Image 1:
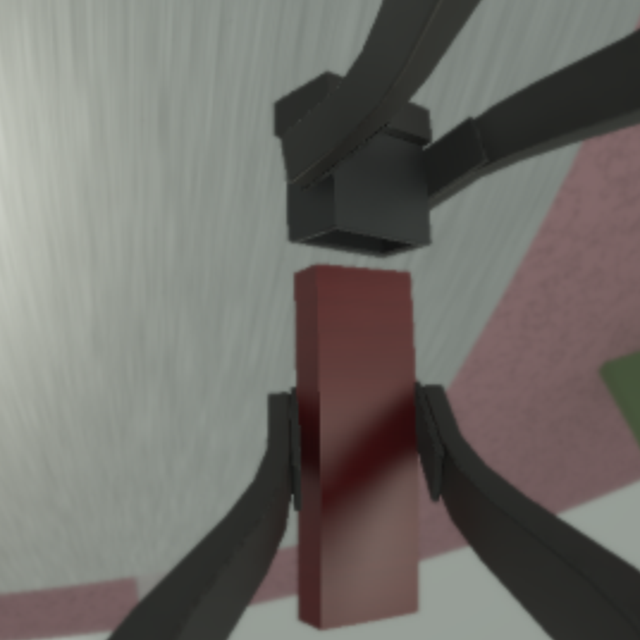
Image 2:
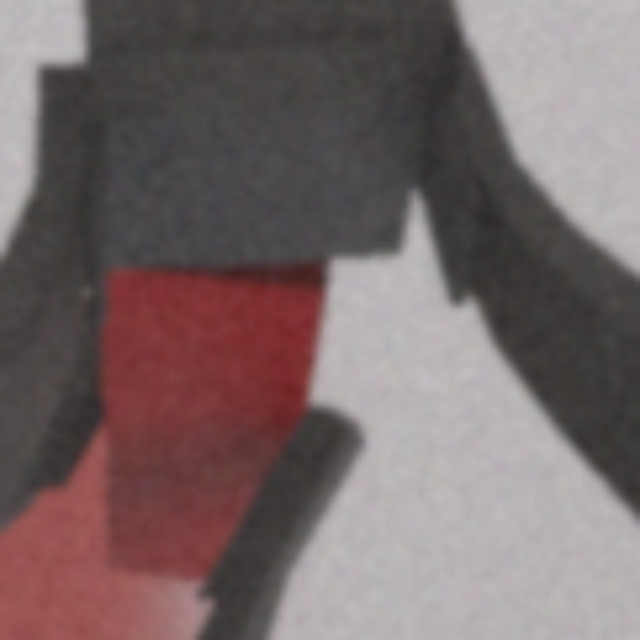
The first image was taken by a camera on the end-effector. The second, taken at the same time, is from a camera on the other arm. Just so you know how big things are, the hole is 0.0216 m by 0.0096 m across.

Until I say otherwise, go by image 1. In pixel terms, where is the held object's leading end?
[353, 272]
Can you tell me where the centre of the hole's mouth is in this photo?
[361, 244]
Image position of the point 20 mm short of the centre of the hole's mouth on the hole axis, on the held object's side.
[366, 348]
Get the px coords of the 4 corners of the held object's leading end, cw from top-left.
[293, 273], [316, 263], [410, 271], [385, 280]
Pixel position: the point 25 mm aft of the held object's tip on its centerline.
[357, 405]
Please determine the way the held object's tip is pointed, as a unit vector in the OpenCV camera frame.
[0.00, -0.96, 0.29]
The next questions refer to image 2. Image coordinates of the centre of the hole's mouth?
[250, 207]
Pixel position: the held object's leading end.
[221, 242]
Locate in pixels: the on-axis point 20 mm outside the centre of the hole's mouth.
[239, 330]
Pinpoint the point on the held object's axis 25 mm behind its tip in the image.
[210, 384]
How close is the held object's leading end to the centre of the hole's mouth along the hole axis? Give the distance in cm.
0.57 cm
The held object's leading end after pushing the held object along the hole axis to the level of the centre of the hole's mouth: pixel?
[224, 204]
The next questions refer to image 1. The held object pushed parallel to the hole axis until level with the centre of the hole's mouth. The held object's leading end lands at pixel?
[351, 243]
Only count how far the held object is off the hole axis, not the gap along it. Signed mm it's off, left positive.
1.9 mm
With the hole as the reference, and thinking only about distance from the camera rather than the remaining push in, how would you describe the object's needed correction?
Further from the camera
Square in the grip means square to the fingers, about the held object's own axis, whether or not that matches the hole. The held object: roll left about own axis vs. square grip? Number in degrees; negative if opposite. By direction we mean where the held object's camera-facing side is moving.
-27
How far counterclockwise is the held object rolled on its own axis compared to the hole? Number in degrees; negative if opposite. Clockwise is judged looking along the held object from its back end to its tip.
11
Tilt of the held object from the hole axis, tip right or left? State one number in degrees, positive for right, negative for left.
0
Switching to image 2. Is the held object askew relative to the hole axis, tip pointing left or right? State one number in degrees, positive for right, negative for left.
0
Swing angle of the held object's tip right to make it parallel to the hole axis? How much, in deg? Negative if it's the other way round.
0
